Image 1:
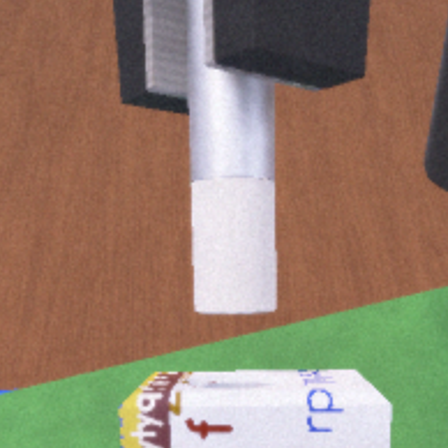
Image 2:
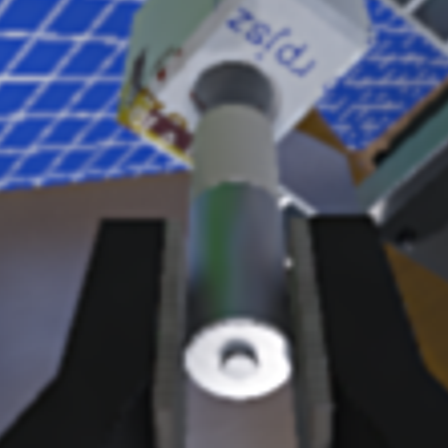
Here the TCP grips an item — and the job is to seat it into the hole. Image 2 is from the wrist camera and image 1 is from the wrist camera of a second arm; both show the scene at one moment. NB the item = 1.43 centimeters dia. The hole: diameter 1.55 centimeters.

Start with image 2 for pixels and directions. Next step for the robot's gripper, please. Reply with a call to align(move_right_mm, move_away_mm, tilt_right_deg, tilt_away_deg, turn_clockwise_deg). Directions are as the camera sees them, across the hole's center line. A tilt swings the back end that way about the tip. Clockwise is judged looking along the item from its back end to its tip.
align(0.0, 0.0, 0, 0, 0)
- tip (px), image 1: [235, 312]
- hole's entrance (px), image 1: [236, 380]
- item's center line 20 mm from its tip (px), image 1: [233, 193]
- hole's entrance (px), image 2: [232, 100]
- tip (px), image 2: [233, 137]
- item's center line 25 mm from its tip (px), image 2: [236, 232]
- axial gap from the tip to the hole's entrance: 12.1 mm
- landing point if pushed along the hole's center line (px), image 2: [232, 100]
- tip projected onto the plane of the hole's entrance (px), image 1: [236, 380]
